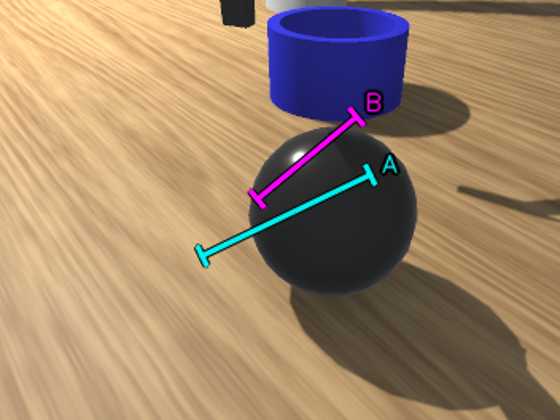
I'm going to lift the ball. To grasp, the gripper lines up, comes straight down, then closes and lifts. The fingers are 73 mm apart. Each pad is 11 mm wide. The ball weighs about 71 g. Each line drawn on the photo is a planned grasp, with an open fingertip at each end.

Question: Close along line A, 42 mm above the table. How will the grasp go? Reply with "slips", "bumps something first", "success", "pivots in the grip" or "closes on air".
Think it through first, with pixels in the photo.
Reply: Open fingertips: (202, 255) and (370, 174)
Way in: a finger hits the ball at (364, 134).
Answer: bumps something first
